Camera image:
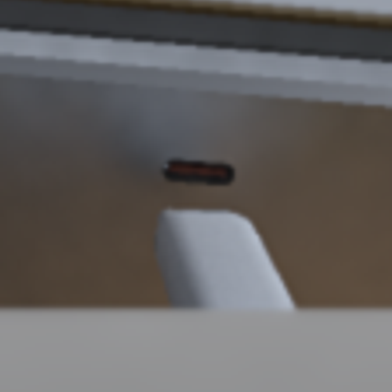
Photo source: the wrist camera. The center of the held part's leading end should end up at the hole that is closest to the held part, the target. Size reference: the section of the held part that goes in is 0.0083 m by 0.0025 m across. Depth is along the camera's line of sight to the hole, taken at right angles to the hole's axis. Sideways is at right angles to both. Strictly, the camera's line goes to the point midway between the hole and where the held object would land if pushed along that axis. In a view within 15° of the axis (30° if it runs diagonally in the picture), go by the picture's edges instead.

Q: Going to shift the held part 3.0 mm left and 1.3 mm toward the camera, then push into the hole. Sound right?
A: No. That move goes the wrong way. Swing the held part's tail end 2° right, pivoting on its tip. Twist it 5° clockwise, as seen from its tail end. Shift the held part 3.0 mm right and 1.3 mm toward the camera. Then guide it straight in.
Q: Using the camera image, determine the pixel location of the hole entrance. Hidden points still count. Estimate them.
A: x=198, y=172
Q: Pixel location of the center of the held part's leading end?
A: x=195, y=219
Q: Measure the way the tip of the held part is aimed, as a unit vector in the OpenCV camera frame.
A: [0.04, -0.24, 0.97]
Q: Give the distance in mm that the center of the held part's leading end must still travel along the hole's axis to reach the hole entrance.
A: 10.1 mm
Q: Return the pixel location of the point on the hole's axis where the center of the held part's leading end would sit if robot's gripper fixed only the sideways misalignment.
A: x=213, y=196
